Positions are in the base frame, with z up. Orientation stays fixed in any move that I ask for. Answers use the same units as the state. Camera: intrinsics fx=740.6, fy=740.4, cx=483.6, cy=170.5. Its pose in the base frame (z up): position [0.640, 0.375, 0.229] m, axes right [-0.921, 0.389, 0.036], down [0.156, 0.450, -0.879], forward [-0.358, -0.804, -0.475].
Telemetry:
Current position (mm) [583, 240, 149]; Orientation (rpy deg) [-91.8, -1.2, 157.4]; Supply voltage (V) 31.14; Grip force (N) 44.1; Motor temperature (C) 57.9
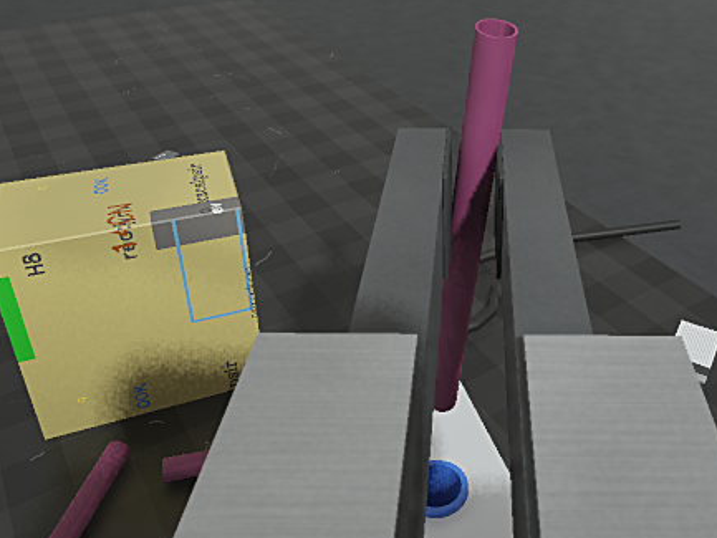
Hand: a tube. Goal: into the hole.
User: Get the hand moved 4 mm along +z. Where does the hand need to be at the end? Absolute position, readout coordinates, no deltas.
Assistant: [583, 240, 153]
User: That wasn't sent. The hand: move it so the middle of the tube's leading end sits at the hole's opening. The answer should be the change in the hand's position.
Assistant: [3, 5, -28]
